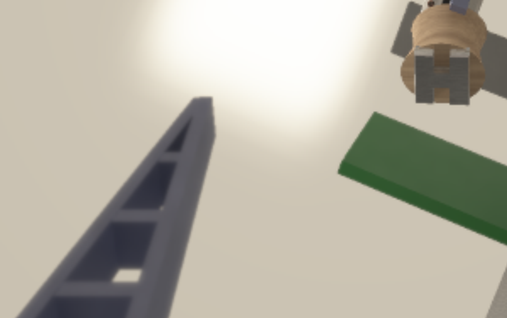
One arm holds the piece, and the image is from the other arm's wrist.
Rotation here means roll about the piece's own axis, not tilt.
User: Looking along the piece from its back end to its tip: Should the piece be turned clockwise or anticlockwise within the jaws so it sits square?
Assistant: anticlockwise
